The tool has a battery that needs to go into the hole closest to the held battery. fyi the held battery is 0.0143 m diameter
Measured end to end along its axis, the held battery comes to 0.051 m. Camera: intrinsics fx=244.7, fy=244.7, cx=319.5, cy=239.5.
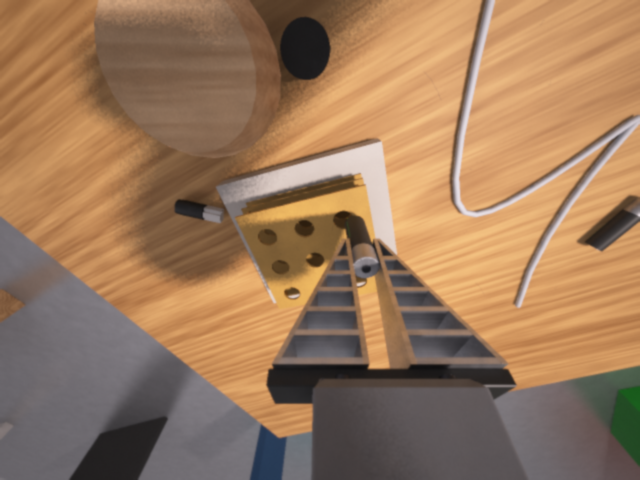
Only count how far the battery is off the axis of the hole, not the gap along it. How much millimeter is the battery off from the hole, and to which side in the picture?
7 mm to the right

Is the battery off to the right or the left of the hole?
It's off to the right.

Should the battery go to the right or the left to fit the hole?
It should go to the left.
